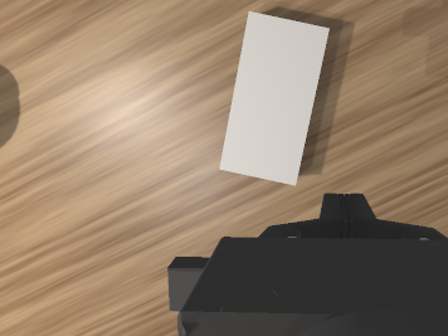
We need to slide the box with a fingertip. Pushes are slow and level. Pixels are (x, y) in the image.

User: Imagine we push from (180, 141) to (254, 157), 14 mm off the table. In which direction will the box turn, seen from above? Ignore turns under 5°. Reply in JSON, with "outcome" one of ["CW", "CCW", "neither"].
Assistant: {"outcome": "CCW"}
